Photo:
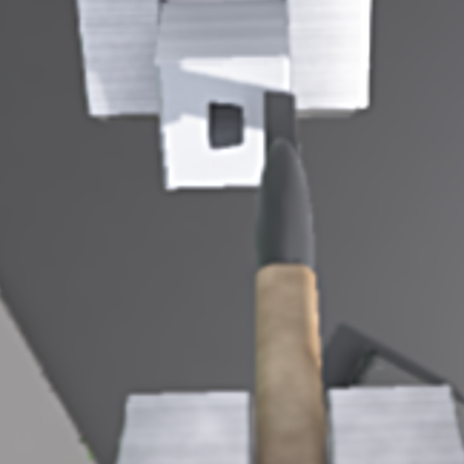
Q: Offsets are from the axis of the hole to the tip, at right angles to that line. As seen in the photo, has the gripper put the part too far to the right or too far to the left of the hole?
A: It has put it too far to the right.

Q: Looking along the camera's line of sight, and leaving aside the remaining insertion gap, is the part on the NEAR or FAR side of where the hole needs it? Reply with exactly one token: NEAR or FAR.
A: NEAR

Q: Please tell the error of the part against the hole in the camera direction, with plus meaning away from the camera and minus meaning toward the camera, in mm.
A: -2 mm
